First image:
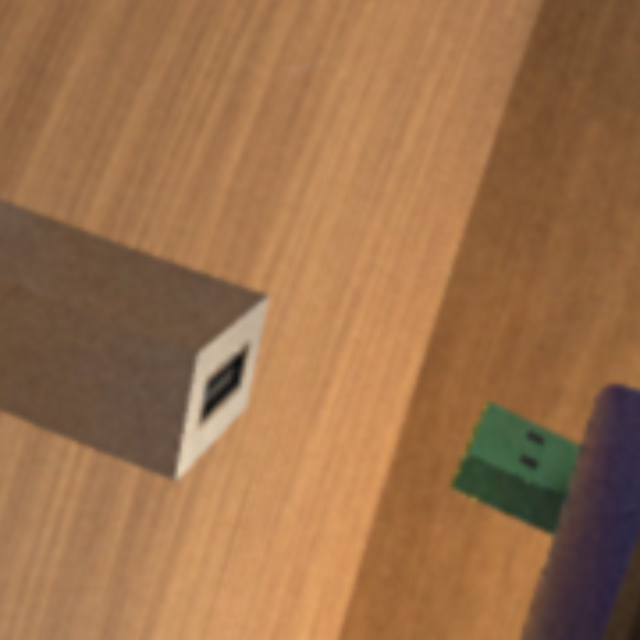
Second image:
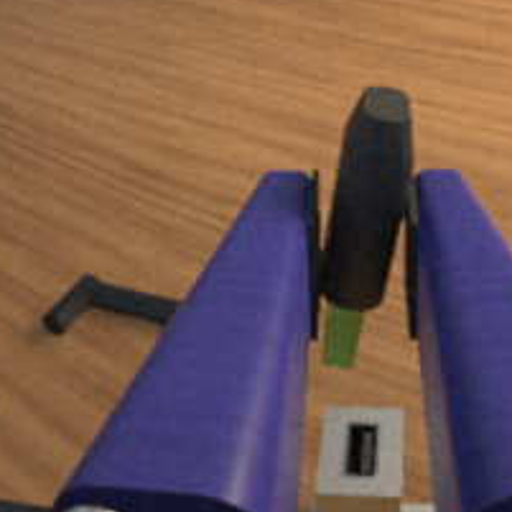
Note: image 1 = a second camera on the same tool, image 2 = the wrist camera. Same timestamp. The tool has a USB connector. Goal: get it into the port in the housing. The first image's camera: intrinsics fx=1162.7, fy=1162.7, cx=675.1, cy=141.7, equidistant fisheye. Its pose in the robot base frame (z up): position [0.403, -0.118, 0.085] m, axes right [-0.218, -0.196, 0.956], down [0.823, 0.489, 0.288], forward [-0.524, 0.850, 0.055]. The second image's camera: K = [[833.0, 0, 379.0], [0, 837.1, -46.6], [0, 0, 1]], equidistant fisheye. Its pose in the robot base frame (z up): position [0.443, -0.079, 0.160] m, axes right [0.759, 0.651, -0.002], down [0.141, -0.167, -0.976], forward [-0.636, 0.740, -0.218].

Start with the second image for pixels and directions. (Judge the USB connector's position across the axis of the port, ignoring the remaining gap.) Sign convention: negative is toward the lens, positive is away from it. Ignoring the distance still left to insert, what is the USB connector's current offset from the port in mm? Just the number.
-1.6

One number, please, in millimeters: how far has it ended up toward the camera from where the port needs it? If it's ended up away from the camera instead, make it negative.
+1.6 mm

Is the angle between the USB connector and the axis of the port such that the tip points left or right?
Left

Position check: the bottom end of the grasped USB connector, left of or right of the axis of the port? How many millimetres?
Left, 3.2 mm

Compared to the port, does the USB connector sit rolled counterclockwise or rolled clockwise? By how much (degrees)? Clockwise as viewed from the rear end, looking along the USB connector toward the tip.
Counterclockwise, 4°
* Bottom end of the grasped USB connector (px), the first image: (468,441)
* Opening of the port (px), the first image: (224,383)
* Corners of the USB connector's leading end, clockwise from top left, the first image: (488,398), (467,450), (448,488), (469,434)
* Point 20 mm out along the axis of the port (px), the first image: (413,445)
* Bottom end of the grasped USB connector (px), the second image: (338,342)
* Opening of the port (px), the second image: (361,449)
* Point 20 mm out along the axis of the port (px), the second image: (359,361)
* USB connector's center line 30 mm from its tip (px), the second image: (374,166)
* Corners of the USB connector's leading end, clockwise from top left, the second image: (324,315), (353,319), (353,370), (321,366)
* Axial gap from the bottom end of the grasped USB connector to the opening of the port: 25.3 mm
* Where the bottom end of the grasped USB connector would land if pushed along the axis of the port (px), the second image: (342,456)
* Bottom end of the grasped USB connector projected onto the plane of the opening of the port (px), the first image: (223,361)

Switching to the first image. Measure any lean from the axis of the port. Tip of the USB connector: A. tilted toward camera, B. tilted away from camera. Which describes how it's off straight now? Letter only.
A

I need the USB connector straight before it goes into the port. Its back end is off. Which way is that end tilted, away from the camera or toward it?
Away from the camera.

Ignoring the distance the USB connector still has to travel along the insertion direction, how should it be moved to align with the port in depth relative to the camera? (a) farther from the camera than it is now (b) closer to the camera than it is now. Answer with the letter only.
a

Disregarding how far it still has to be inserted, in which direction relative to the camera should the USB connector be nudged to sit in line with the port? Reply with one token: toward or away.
away

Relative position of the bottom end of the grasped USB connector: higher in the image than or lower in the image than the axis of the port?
Higher

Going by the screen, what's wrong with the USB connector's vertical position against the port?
It's high
